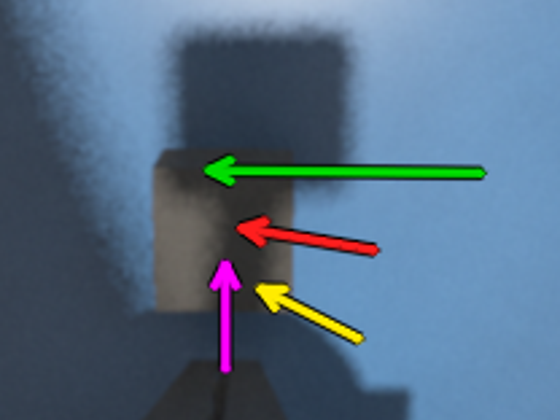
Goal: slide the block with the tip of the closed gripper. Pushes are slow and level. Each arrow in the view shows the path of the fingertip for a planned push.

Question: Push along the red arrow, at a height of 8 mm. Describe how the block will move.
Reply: It slides along with almost no turn.
